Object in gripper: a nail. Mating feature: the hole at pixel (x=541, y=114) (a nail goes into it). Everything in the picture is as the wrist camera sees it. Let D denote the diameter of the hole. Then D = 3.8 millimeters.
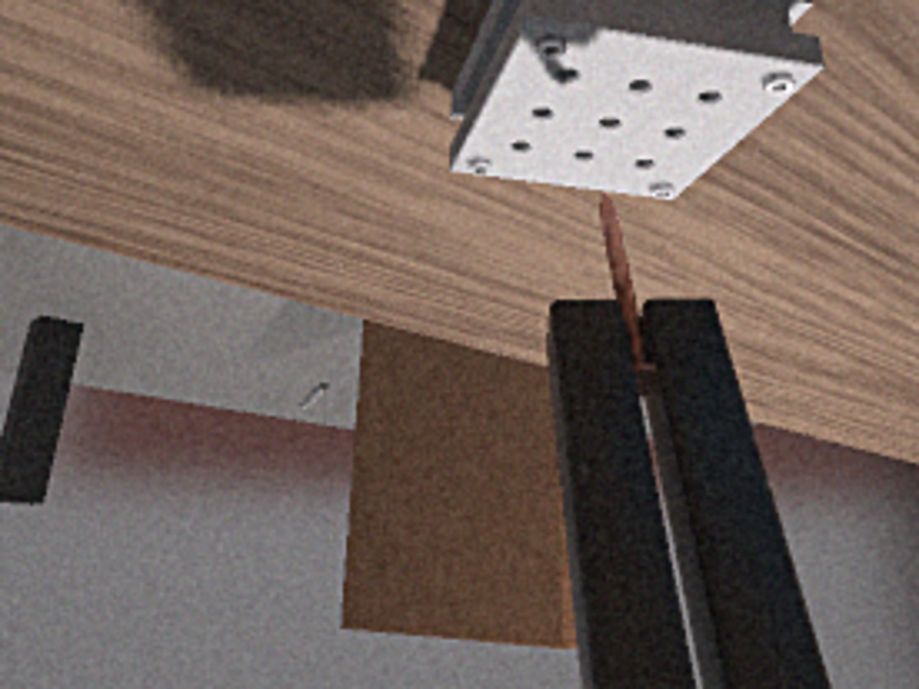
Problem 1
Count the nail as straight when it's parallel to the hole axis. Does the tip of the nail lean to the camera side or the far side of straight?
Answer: It leans to the far side, by 21°.

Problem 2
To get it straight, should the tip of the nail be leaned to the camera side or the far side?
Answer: Lean it 21° to the camera side.

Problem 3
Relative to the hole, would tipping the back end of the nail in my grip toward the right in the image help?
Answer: No

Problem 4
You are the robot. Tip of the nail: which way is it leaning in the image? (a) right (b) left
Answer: b

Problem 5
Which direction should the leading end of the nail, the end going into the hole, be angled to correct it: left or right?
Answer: right

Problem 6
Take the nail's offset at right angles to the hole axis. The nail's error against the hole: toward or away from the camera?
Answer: Toward

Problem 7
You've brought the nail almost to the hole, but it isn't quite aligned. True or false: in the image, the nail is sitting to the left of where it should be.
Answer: False

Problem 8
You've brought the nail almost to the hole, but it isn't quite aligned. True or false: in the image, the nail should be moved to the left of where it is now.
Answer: True
